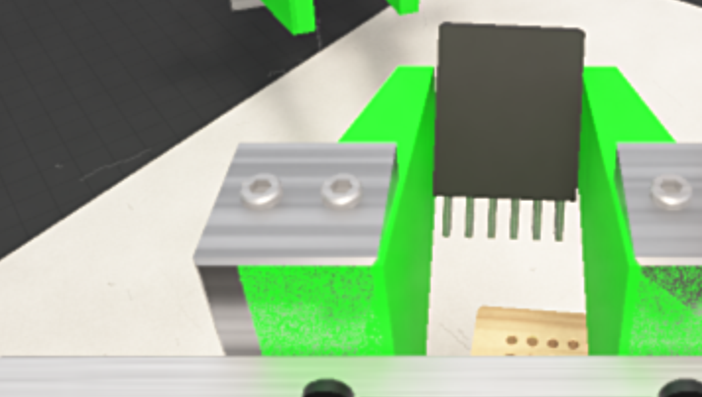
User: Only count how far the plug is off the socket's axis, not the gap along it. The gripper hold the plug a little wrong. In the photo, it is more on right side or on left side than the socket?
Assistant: Left side

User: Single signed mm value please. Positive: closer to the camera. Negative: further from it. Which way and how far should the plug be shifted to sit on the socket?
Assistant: 4.9

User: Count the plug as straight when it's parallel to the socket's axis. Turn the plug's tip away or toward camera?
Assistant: away

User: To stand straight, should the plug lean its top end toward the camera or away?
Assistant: toward

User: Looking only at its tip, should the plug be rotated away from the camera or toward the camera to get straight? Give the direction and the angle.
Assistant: Away from the camera, 30.1°
